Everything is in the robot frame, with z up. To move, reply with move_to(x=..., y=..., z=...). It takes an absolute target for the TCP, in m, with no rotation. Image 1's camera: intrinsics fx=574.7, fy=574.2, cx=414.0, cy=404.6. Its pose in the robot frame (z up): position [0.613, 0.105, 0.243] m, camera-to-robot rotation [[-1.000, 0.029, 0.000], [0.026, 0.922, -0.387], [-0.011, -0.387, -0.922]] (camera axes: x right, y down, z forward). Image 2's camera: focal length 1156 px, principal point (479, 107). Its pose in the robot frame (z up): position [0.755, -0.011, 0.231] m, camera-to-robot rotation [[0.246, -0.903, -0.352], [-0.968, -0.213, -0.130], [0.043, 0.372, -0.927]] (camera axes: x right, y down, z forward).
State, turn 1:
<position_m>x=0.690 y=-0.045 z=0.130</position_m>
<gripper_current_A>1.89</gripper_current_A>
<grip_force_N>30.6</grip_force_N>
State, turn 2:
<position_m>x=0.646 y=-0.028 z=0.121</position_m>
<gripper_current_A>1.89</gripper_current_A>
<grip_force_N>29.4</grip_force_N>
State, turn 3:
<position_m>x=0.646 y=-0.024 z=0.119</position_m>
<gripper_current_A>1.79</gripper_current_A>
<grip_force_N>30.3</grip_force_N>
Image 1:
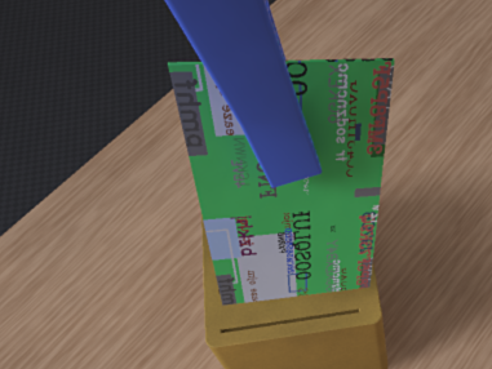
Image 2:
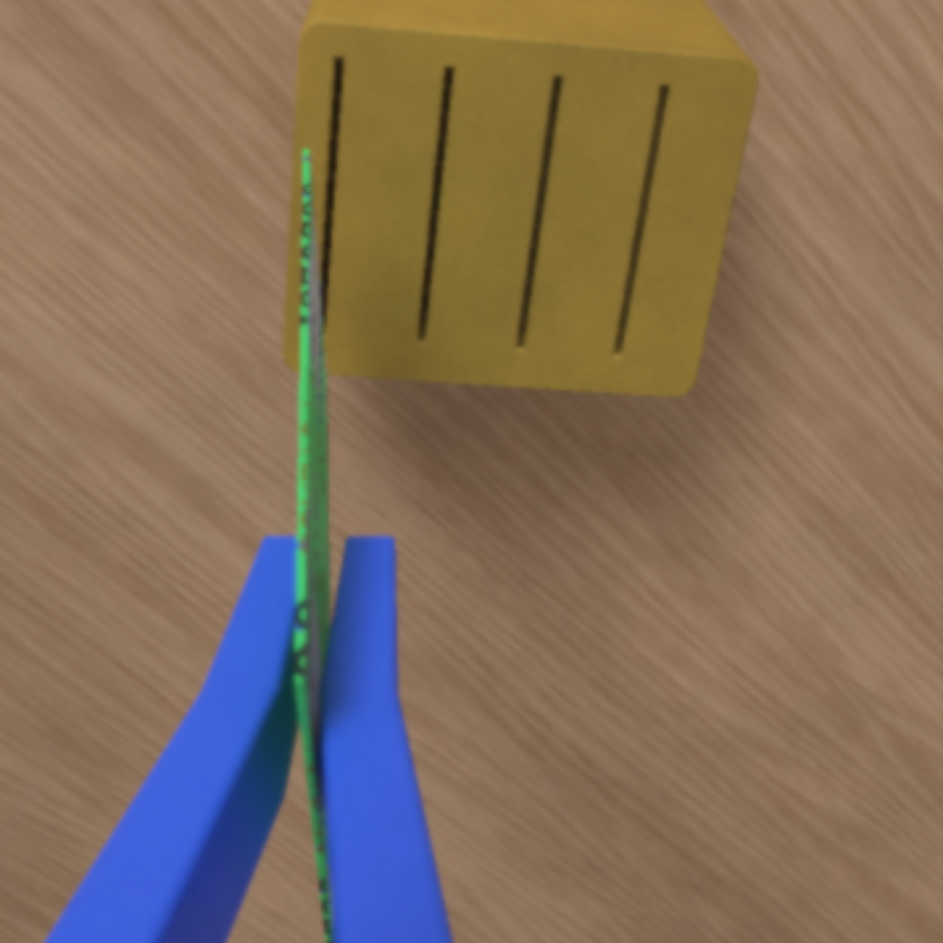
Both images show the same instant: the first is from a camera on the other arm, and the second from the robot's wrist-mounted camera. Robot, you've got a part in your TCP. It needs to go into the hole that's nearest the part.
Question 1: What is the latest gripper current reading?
1.79 A
